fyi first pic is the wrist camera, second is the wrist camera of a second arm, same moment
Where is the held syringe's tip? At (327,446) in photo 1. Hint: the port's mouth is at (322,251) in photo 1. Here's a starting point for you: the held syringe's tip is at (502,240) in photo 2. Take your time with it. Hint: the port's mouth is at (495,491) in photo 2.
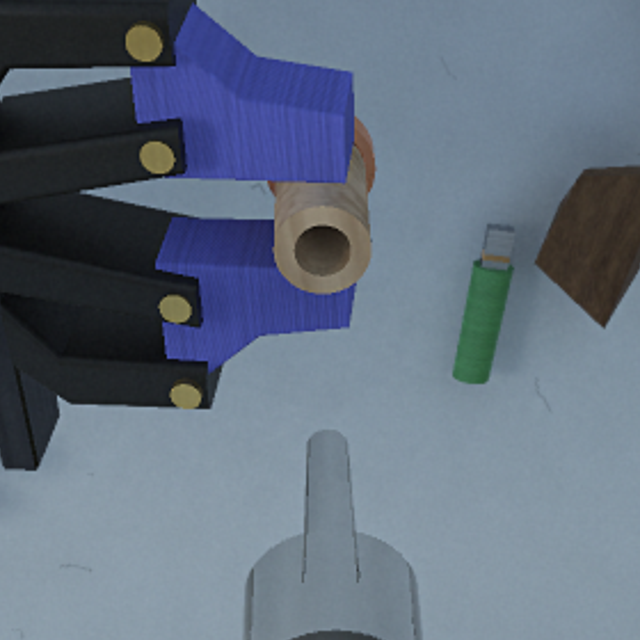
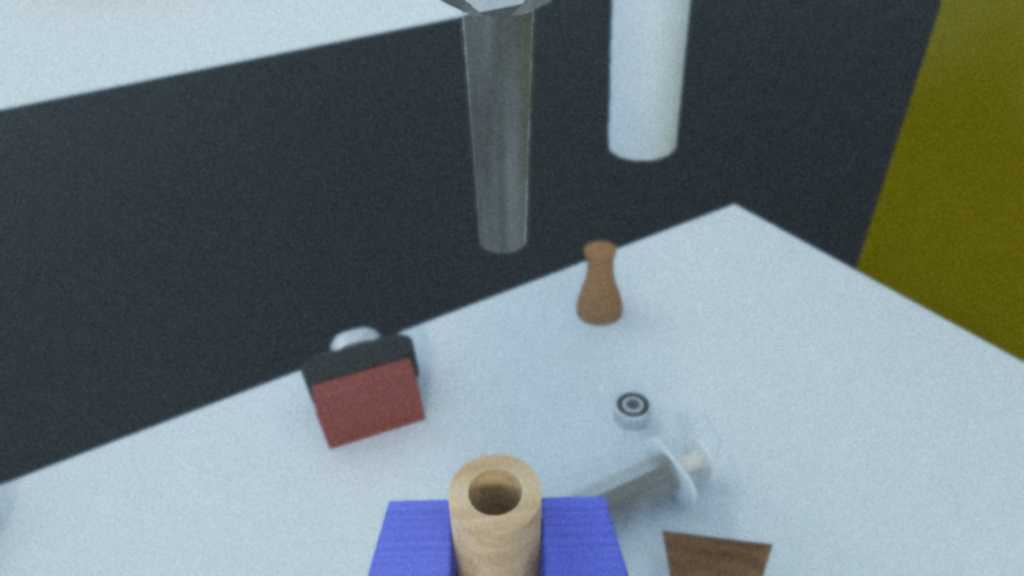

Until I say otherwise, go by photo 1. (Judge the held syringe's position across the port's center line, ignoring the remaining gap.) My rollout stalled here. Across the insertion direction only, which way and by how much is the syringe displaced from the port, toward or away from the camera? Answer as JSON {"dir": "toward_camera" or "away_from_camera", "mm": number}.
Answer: {"dir": "away_from_camera", "mm": 1.9}

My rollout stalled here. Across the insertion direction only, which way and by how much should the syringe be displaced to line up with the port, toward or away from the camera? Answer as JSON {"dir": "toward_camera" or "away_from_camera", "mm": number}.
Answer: {"dir": "toward_camera", "mm": 1.9}
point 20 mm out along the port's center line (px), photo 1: (324,332)
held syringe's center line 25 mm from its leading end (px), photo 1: (331,599)
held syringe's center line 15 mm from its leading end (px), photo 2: (499,90)
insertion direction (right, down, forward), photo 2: [0.01, 0.81, 0.59]
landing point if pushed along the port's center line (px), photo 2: (508,491)
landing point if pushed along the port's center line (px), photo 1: (322,263)
